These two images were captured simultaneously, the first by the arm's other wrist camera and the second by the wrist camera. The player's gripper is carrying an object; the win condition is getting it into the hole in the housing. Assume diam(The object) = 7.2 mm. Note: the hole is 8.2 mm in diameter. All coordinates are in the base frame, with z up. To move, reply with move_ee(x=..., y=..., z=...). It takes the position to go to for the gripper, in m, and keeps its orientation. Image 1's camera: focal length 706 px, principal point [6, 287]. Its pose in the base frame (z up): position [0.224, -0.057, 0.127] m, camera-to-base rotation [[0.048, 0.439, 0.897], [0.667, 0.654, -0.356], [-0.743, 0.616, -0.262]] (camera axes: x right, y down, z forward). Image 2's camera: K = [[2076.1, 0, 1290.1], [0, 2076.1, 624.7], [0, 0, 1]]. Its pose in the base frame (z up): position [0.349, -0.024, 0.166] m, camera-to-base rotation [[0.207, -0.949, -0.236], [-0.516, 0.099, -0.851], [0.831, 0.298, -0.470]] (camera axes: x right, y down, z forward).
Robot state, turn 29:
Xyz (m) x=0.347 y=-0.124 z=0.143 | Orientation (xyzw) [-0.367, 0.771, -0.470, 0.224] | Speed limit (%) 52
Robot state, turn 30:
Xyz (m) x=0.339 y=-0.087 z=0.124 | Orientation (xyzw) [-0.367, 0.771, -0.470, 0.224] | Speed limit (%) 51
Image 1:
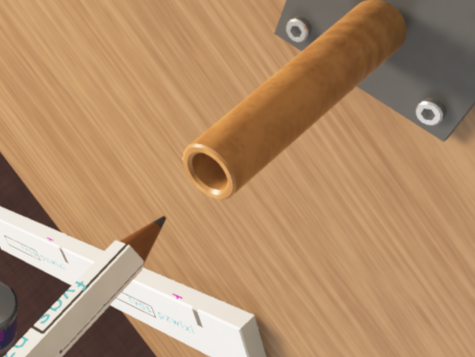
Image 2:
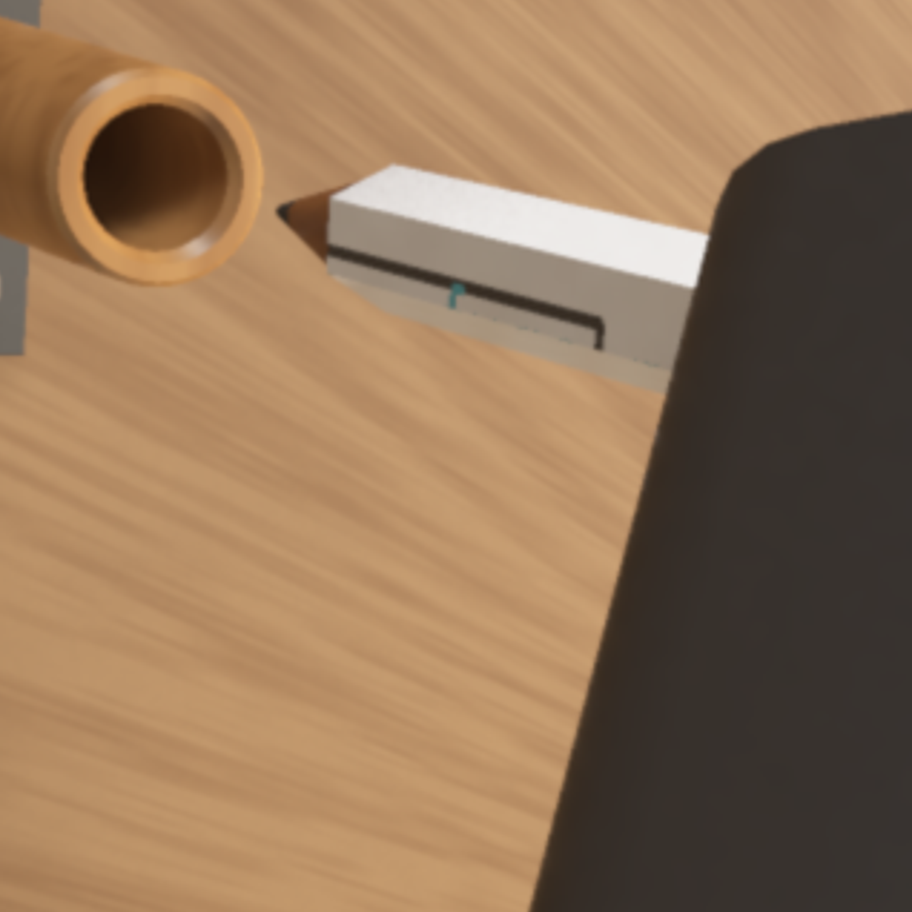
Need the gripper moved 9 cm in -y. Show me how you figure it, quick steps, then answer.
Now at x=0.339 y=-0.087 z=0.124
Move by x=0.000 y=-0.090 z=0.000
x: 0.339 + 0.000 = 0.339
y: -0.087 - 0.090 = -0.177
z: 0.124 + 0.000 = 0.124
=> move_ee(x=0.339, y=-0.177, z=0.124)
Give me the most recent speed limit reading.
51%
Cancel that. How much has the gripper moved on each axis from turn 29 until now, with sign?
x=-0.008 y=0.037 z=-0.019
